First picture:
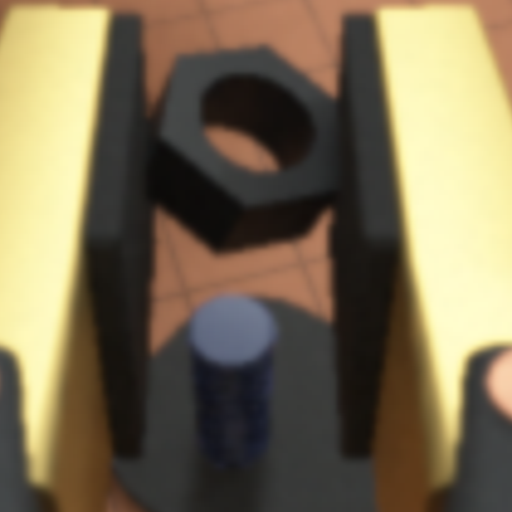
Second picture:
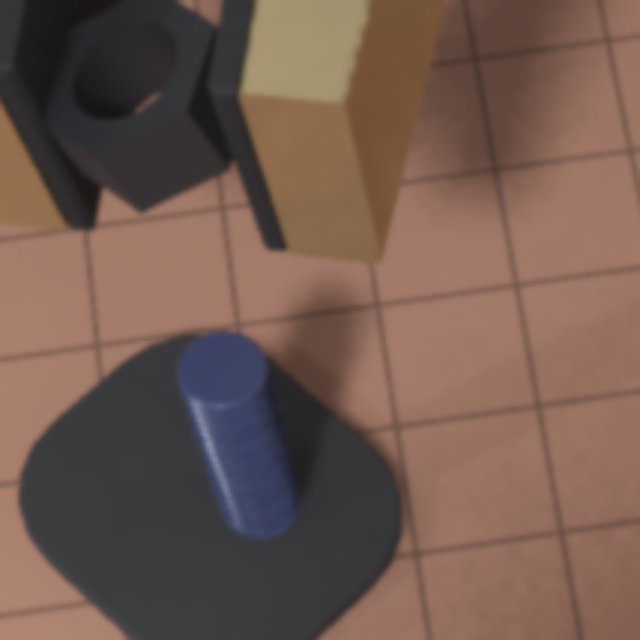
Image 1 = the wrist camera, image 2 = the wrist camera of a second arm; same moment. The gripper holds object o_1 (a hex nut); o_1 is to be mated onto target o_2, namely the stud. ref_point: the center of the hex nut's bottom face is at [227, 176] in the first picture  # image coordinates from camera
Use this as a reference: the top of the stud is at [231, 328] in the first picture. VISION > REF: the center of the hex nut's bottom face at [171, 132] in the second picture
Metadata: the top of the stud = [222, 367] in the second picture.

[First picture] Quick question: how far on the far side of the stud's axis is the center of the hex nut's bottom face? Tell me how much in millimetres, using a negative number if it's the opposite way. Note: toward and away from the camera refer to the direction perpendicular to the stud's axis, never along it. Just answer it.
-3
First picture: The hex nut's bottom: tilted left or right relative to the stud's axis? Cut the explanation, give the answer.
Left
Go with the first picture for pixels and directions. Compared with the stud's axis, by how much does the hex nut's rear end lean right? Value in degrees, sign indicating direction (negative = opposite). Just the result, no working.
19
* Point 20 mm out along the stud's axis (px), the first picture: [229, 203]
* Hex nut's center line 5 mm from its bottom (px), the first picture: [249, 136]
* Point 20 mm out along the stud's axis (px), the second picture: [180, 224]
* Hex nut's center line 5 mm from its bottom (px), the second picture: [137, 87]
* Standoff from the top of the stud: 27 mm
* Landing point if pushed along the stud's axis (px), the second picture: [229, 339]
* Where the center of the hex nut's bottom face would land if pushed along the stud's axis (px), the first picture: [230, 355]
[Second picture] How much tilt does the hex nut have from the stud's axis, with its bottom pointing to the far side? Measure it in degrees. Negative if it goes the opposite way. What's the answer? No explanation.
-7
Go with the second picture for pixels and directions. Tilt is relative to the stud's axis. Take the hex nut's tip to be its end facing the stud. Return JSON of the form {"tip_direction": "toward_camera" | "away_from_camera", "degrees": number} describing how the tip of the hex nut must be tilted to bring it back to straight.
{"tip_direction": "away_from_camera", "degrees": 7}
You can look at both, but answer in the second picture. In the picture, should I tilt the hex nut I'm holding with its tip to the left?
Yes
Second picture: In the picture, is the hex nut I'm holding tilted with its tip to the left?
No
